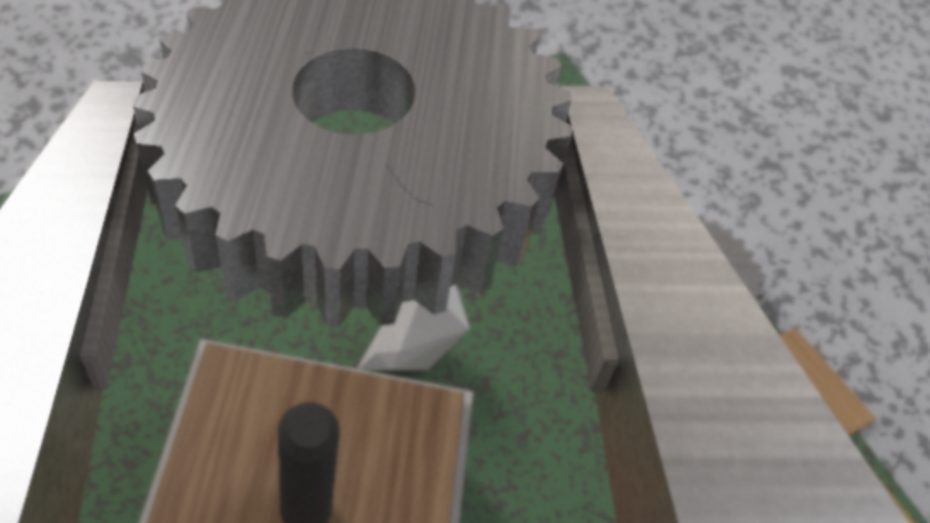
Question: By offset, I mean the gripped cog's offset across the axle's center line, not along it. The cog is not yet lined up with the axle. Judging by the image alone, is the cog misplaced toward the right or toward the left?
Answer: Toward the right
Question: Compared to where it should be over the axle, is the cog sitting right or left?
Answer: right
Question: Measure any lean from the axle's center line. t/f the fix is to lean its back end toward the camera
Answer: true
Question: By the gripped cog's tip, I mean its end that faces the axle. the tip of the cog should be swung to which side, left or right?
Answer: left
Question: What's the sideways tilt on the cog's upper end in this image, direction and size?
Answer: Left, 2°
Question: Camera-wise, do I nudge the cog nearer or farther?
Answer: farther
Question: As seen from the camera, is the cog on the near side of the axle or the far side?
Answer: near
